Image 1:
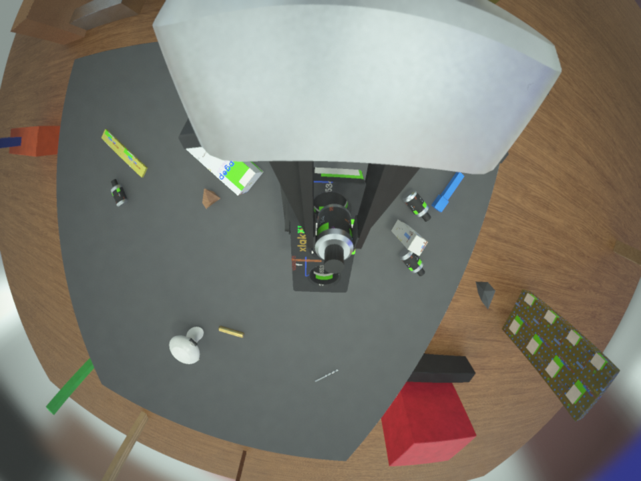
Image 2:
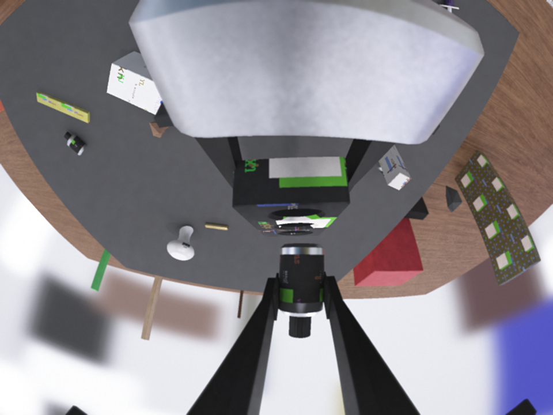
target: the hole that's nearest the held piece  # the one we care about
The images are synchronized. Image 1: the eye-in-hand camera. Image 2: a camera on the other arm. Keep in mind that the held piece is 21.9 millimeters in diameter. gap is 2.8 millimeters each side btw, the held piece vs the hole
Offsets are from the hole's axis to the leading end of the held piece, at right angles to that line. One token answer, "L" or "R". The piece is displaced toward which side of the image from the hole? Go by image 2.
R

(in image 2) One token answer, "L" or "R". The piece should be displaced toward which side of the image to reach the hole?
L

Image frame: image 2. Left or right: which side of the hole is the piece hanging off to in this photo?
right

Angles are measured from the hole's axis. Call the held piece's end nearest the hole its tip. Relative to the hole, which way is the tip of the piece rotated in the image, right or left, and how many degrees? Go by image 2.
Right, 2 degrees

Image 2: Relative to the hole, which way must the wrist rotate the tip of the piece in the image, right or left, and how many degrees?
Left, 2 degrees

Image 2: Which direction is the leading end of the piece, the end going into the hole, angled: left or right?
right

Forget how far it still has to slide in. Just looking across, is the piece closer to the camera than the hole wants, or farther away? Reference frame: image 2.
closer

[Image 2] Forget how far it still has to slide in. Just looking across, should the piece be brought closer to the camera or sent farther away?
farther away

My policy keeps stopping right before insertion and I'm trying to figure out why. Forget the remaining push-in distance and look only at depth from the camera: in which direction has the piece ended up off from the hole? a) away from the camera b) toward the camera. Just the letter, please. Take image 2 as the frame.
b
